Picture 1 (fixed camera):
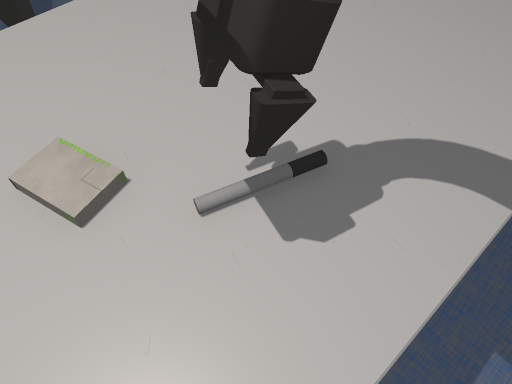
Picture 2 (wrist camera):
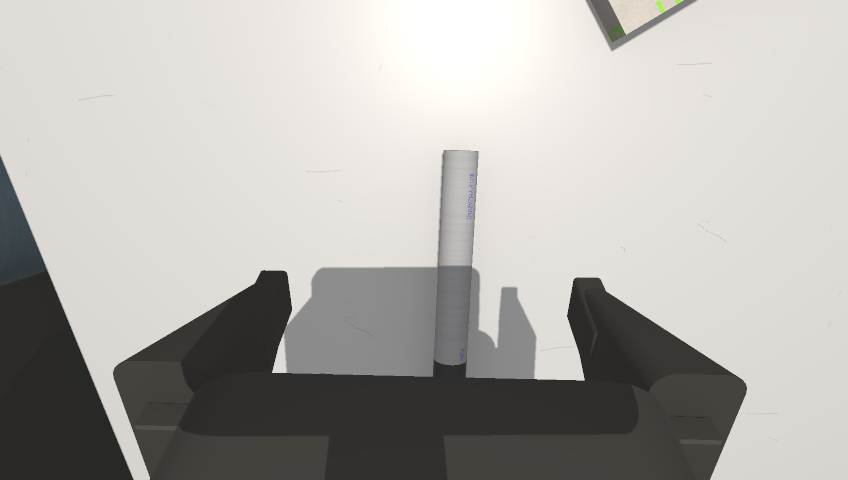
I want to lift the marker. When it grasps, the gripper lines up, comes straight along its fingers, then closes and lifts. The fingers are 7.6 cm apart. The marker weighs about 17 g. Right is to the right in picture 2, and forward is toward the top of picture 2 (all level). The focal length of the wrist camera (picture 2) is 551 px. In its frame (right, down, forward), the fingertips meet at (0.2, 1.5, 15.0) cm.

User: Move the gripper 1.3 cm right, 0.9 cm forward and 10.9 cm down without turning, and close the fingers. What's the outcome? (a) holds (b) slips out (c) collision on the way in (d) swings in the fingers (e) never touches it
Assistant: a

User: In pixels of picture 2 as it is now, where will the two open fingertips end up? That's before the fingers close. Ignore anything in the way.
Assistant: (377, 210) and (541, 213)

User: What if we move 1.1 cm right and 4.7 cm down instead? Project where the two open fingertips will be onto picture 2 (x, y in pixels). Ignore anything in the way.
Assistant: (354, 256) and (568, 260)

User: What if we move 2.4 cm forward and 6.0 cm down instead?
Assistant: (328, 186) and (533, 190)

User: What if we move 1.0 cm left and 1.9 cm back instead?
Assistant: (256, 356) and (529, 362)

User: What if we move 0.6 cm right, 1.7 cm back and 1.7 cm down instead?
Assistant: (327, 328) and (574, 334)
